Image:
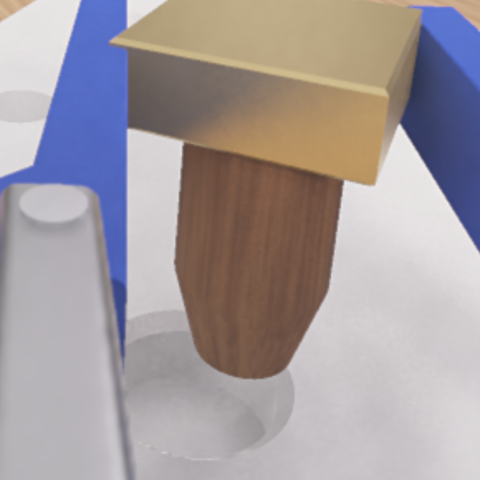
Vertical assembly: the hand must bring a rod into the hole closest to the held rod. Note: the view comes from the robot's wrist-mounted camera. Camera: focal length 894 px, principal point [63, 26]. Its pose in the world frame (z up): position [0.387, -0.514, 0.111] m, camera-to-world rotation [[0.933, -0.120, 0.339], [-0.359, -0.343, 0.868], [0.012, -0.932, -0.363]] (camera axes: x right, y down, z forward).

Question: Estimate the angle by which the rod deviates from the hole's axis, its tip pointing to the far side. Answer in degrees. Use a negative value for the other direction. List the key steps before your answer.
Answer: Tip at [242, 345]
30 mm back along its center line: [265, 130]
If it were straight, that would be at [264, 134]
The difference has a component of 4.1 px to the far side
At about 4.02 px/mm, that's 4.1 / 4.02 = 1.0 mm
Its tail end leans asin(1.0 / 30) = 2° that way, so its tip points to the near side
=> -2

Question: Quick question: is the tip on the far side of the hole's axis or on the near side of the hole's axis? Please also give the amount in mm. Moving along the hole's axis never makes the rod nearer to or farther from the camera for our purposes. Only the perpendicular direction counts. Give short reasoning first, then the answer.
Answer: Tip at [242, 345], hole at [190, 376]
Gap along the axis ≈ 4.1 mm
Pushed straight in, it lands at [239, 370]
Its miss has a component of 14.0 px to the far side
Scale that way ≈ 5.57 px/mm
Offset = 14.0 / 5.57 = 2.5 mm
=> 2.5 mm to the far side

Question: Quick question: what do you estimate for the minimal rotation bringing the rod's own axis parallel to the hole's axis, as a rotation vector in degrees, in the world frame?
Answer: [2, -1, 0]

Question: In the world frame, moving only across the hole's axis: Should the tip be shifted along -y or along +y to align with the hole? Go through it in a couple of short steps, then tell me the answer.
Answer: Move right ≈ -6.1 mm, along [0.83, -0.56, 0.00]
Move to the far side ≈ -2.5 mm, along [0.56, 0.83, 0.00]
y: -6.1 × -0.56 + -2.5 × 0.83 = 1.3 mm
=> +y

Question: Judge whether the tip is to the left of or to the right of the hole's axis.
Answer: right

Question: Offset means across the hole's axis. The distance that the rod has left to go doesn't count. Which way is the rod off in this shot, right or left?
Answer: It's off to the right.
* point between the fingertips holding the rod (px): [260, 54]
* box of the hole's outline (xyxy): [104, 319, 277, 445]
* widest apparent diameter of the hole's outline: 175 px
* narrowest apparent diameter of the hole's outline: 123 px
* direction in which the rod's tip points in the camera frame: [-0.02, 0.94, 0.33]
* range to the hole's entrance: 12.3 cm
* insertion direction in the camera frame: [-0.01, 0.93, 0.36]
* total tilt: 2°
